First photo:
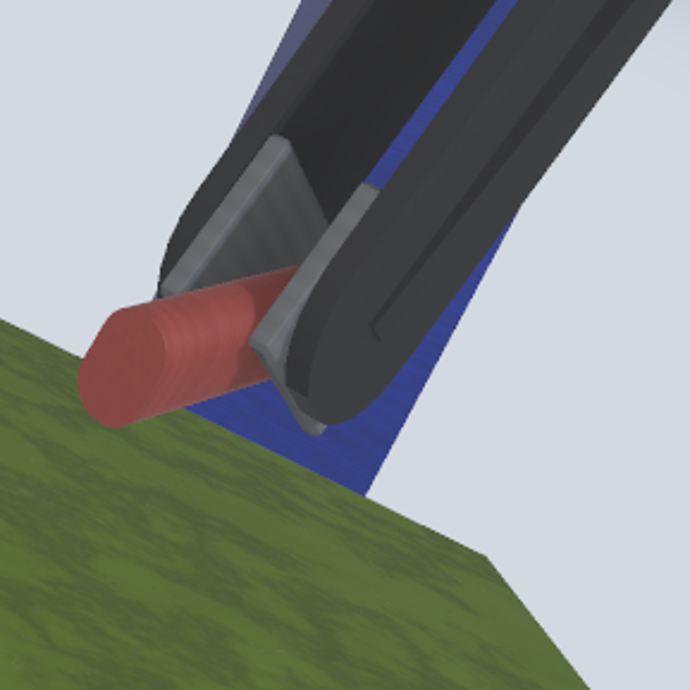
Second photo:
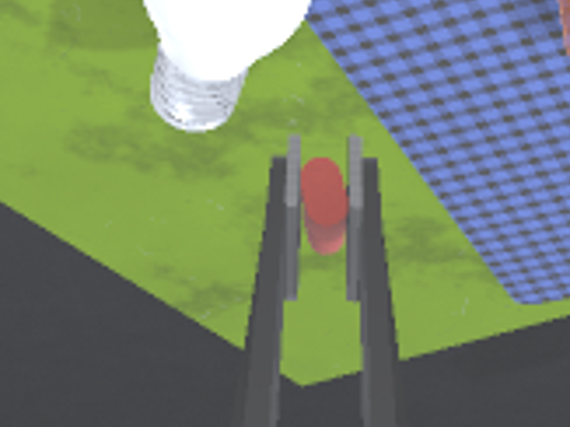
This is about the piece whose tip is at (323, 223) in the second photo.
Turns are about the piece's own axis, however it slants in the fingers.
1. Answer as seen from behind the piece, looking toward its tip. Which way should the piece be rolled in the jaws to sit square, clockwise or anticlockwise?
clockwise

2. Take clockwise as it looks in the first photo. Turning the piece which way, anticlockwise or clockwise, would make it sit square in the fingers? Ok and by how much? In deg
anticlockwise, 15 degrees
